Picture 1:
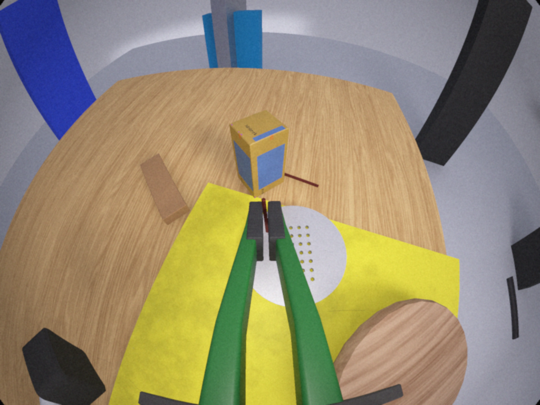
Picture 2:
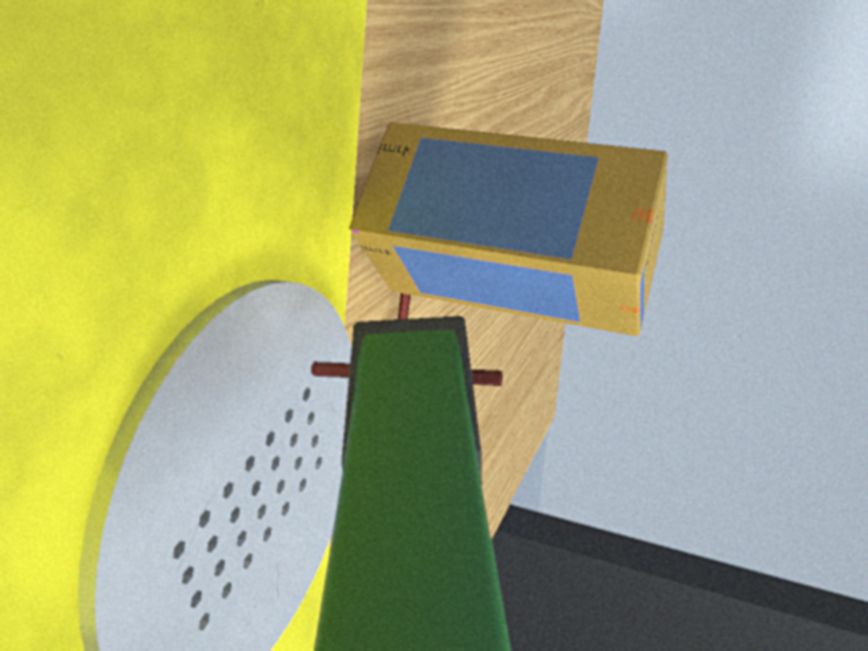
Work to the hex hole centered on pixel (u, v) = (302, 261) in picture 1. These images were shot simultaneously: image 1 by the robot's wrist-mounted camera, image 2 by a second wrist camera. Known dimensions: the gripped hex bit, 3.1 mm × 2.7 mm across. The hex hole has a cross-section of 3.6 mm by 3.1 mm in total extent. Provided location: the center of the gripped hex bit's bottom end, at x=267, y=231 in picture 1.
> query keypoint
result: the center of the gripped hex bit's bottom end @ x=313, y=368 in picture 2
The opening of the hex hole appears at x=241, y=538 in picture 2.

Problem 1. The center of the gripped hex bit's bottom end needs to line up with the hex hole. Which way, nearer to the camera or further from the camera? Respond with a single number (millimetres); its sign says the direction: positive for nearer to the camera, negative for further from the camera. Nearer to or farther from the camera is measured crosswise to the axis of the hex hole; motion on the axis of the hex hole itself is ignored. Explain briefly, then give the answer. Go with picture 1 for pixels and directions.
Picture 1: tip at x=267, y=231, hex hole at x=302, y=261
Picture 2: tip at x=313, y=368, hex hole at x=241, y=538
Let g be the gap along the axis, d the offset away from picture 1's camera, and s the offset to the right in picture 1
s ≈ -31.3 mm
In picture 1 it looks 6.4 mm out along the axis: 0.3 g + 0.9 d + 0.31 s = 6.4
In picture 2 it looks 1.3 mm out along the axis: 0.88 g + 0.36 d + 0.32 s = 1.3
Solving: g = 6.4 mm, d = 15.8 mm
Answer: 15.8

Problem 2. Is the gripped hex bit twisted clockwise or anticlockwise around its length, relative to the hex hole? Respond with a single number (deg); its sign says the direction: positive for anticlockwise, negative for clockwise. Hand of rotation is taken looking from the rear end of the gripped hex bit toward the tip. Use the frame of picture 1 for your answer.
0

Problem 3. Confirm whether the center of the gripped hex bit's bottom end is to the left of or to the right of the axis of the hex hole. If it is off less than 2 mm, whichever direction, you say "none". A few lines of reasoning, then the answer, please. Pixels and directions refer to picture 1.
Tip at x=267, y=231, hex hole at x=302, y=261
Gap along the axis ≈ 6.4 mm
Pushed straight in, it lands at x=267, y=234
Its miss has a component of 40.1 px to the left
Scale that way ≈ 1.28 px/mm
Offset = 40.1 / 1.28 = 31.3 mm
Answer: Left

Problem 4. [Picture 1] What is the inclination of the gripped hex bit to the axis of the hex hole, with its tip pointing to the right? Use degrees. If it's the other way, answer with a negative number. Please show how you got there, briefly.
Tip at x=267, y=231
30 mm back along its center line: x=264, y=206
If it were straight, that would be at x=267, y=212
The difference has a component of 5.0 px to the left
At about 1.52 px/mm, that's 5.0 / 1.52 = 3.3 mm
Its rear end leans asin(3.3 / 30) = 6° that way, so its tip points to the right
Answer: 6

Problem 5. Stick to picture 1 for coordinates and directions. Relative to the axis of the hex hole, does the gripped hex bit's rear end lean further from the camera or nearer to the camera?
Further

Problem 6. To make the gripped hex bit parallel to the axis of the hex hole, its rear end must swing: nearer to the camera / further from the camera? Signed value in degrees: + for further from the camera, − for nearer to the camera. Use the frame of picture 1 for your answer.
-8

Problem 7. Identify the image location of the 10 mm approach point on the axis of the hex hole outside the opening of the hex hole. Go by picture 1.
x=304, y=257

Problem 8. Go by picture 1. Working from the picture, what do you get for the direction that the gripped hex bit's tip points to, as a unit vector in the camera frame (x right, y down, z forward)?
[0.06, 0.66, 0.75]

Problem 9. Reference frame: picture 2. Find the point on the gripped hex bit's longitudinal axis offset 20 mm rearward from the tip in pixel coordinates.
x=412, y=373

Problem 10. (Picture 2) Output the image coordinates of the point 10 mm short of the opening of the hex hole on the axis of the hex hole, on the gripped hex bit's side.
x=286, y=553

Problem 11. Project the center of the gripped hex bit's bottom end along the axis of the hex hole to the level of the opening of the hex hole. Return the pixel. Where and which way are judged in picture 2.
x=284, y=362
